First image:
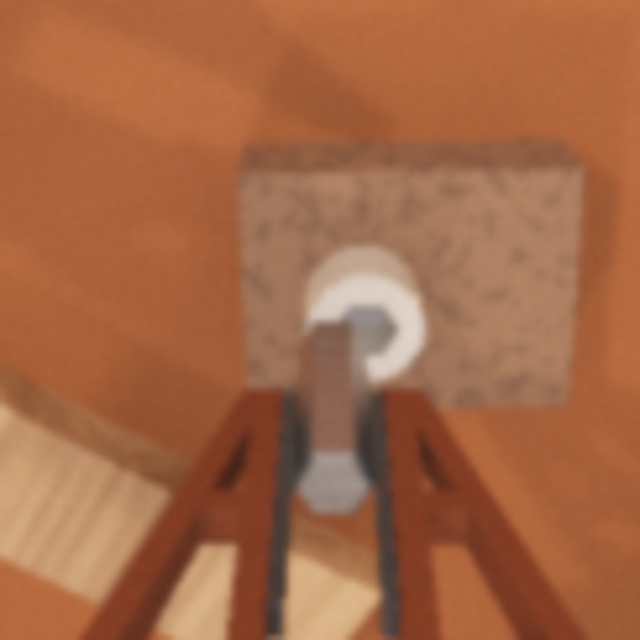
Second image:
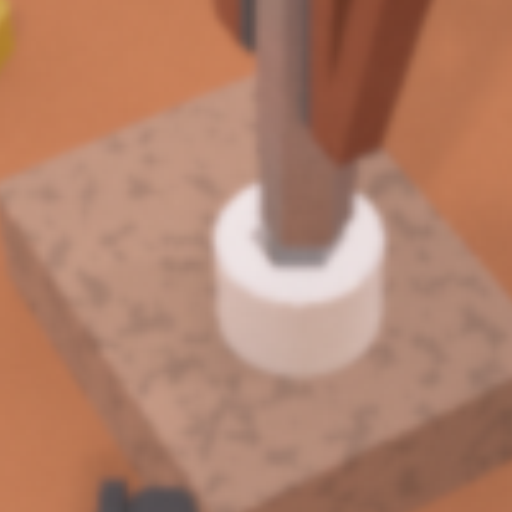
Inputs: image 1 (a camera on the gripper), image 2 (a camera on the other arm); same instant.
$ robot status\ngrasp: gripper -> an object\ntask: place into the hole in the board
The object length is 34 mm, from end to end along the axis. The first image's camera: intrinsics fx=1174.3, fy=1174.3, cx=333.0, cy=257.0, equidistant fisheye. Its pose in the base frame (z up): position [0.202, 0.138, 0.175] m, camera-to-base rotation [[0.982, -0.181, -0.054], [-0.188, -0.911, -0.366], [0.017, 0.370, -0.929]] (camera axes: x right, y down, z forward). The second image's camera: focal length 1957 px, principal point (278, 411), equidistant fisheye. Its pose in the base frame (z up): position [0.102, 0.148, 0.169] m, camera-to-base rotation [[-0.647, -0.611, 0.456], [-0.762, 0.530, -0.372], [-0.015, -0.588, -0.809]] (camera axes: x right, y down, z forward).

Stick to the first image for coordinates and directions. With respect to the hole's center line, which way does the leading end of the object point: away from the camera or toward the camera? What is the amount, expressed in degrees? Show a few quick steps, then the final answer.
Leading end at (333, 343)
30 mm back along its center line: (333, 466)
If it were straight, that would be at (338, 463)
The difference has a component of 3.0 px away from the camera
At about 7.75 px/mm, that's 3.0 / 7.75 = 0.4 mm
Its tail end leans asin(0.4 / 30) = 1° that way, so its leading end points toward the camera
Final answer: 1° toward
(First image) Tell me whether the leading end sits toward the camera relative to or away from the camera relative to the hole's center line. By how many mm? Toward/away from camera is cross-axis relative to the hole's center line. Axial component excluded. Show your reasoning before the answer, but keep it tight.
The first image: leading end at (333, 343), hole at (366, 330)
The second image: leading end at (306, 220), hole at (298, 235)
Let g be the gap along the axis, d the offset away from the first image's camera, and s the offset to the right in the first image
s ≈ -4.5 mm
In the first image it looks 1.2 mm out along the axis: 0.43 g + 0.9 d + 0.03 s = 1.2
In the second image it looks 1.3 mm out along the axis: 0.66 g + 0.41 d + 0.63 s = 1.3
Solving: g = 7.6 mm, d = -2.1 mm
Final answer: 2.1 mm toward
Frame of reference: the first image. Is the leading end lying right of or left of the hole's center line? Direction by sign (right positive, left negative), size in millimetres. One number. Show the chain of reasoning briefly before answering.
Leading end at (333, 343), hole at (366, 330)
Gap along the axis ≈ 7.7 mm
Pushed straight in, it lands at (332, 318)
Its miss has a component of 32.8 px left
Scale that way ≈ 7.24 px/mm
Offset = 32.8 / 7.24 = 4.5 mm
Final answer: -4.5
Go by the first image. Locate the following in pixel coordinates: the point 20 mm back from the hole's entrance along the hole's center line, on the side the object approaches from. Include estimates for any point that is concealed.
(373, 400)
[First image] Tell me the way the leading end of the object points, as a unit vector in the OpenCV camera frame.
[0.00, -0.38, 0.92]
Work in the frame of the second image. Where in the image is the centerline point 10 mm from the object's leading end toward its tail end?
(308, 145)
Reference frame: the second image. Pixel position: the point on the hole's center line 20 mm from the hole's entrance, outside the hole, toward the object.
(297, 86)
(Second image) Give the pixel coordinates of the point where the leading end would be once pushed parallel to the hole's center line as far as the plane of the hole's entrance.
(306, 274)
